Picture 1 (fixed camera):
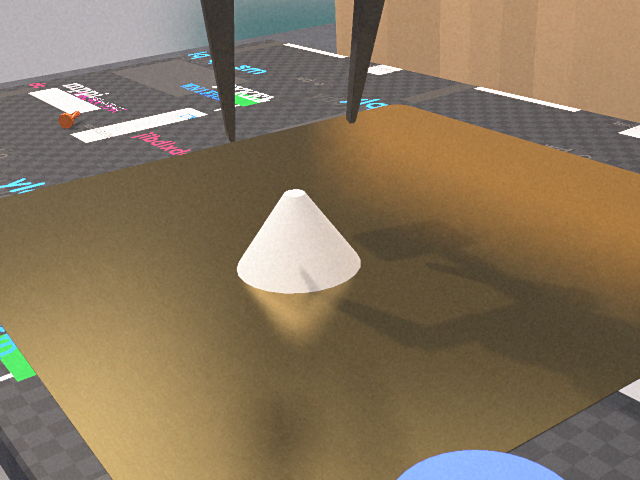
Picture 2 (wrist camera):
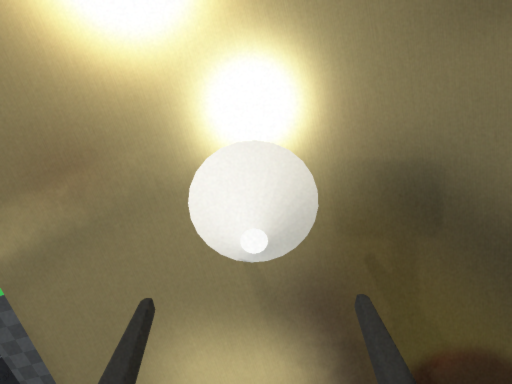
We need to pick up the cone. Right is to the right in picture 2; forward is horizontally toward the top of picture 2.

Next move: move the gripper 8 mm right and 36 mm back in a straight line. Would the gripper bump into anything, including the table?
No.
